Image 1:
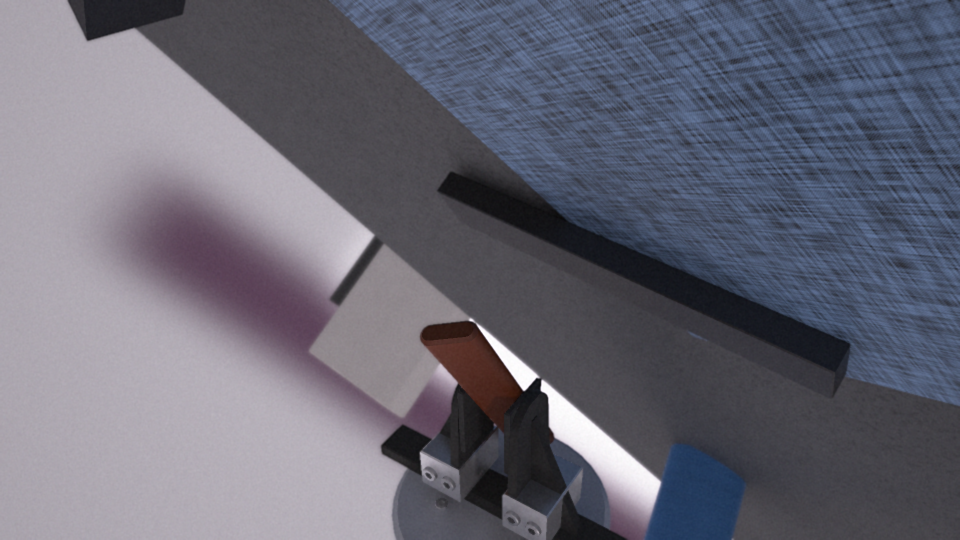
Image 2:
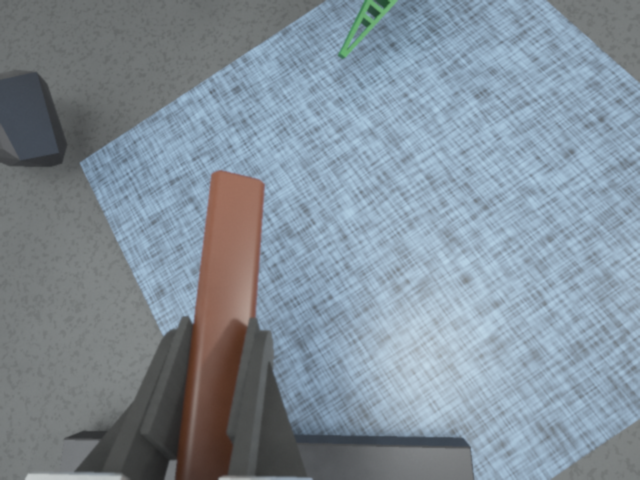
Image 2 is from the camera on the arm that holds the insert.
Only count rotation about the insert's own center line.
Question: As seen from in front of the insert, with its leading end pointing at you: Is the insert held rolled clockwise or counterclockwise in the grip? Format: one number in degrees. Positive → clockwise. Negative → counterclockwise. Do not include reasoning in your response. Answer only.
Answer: -28.3
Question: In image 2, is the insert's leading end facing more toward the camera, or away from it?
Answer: away
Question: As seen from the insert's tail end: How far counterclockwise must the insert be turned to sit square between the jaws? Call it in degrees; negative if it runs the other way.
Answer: 28.3
